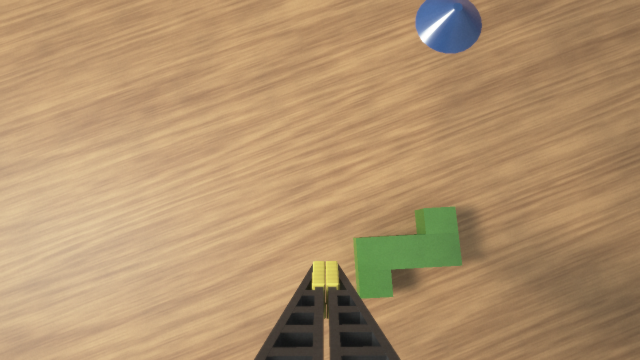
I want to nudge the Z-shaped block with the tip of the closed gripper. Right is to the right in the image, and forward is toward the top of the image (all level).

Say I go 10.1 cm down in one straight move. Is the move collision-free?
Yes
